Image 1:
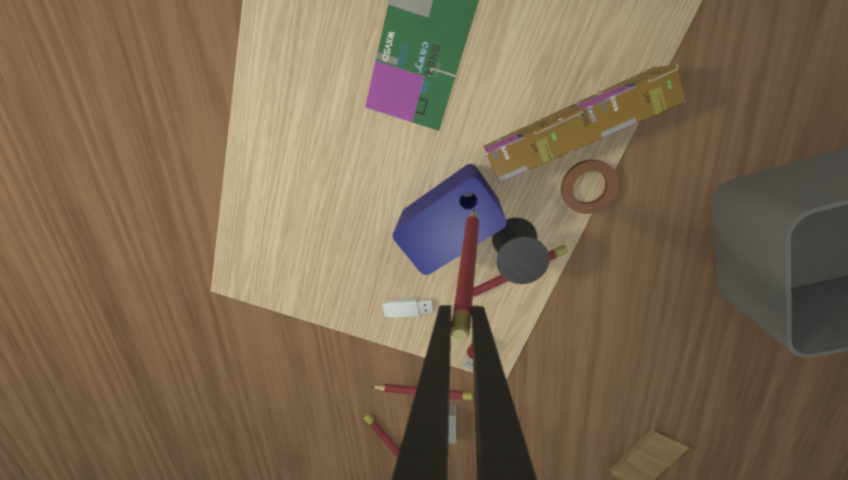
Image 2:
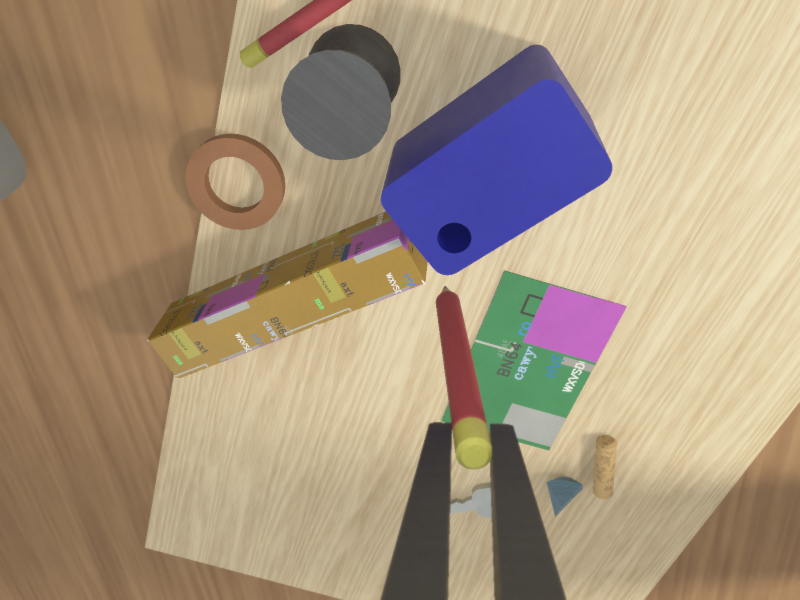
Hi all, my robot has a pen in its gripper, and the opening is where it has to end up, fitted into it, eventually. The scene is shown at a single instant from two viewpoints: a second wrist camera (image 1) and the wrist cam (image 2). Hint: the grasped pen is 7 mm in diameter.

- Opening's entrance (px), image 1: [468, 200]
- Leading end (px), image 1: [473, 209]
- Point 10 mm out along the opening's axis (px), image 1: [468, 205]
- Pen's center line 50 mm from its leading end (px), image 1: [467, 262]
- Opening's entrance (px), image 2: [454, 238]
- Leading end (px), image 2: [445, 287]
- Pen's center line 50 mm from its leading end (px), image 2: [457, 356]
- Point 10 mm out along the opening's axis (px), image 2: [453, 252]
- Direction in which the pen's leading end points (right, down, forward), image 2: [0.00, -0.35, 0.94]
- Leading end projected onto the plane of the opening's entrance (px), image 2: [447, 246]
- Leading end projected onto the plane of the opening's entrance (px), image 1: [472, 196]

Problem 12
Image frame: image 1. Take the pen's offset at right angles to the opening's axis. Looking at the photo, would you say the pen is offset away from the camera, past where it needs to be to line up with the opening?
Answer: No

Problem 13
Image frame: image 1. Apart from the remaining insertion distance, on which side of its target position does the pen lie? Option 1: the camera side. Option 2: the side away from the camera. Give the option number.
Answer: 1

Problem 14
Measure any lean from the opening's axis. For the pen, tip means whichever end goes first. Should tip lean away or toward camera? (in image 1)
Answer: away

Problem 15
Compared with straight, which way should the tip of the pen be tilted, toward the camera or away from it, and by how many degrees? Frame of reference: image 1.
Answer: Away from the camera, 10°

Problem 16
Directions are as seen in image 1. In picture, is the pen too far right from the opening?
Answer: Yes

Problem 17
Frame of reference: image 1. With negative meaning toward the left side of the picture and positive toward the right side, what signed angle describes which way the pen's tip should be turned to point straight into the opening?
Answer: -6°

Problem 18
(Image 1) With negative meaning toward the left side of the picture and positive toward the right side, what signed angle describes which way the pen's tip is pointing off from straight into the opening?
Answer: +6°

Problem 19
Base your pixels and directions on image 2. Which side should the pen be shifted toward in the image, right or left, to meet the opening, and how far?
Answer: Right, 2.2 mm
